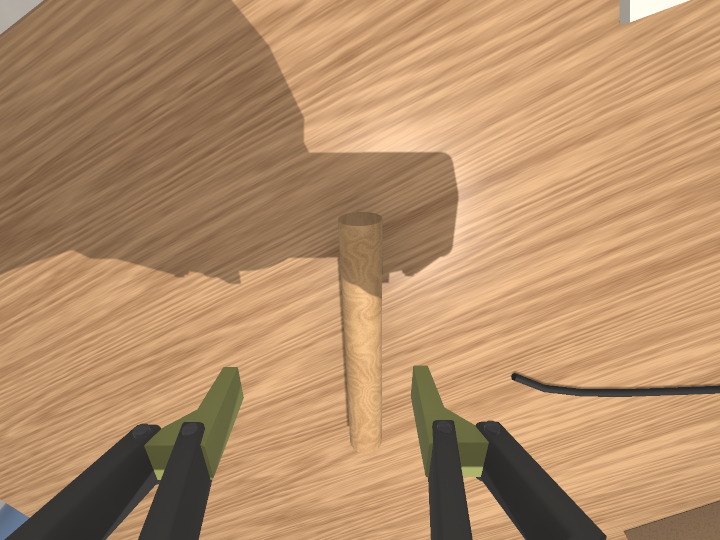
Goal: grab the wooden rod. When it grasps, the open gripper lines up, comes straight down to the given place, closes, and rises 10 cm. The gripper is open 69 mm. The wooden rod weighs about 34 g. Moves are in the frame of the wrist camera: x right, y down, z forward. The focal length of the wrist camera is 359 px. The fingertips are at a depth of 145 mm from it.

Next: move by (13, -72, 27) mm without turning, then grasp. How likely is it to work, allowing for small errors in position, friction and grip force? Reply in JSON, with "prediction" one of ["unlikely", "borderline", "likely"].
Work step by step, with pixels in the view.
Open fingertips: (286, 214) and (430, 214)
Their height above the table: 12 mm
Way in: clear.
The fingers overlap it by 10 mm from their tips.
Width at the pads: 21 mm
Once gripped, the pads press on it about 5° from head-on.
Weight: about 34 g
Center of mass: (363, 347), 77 mm horizontally from the middle of where it's gripped
The pads can hold that.
Answer: {"prediction": "likely"}

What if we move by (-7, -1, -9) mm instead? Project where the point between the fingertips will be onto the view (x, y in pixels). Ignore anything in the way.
(306, 387)

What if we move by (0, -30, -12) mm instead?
(323, 311)
